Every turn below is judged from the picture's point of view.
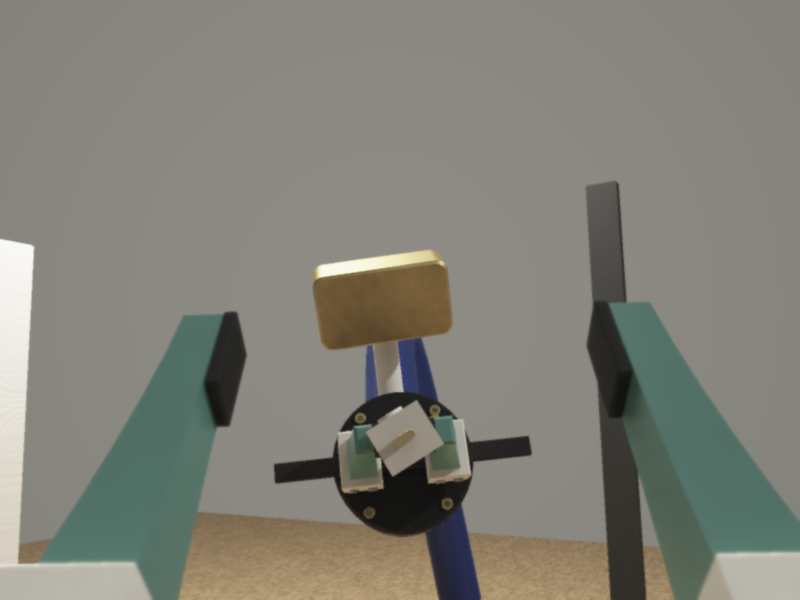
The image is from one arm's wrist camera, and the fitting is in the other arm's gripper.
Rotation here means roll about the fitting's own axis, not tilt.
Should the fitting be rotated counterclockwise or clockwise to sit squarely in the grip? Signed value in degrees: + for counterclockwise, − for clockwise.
-26
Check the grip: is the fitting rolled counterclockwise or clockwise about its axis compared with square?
counterclockwise
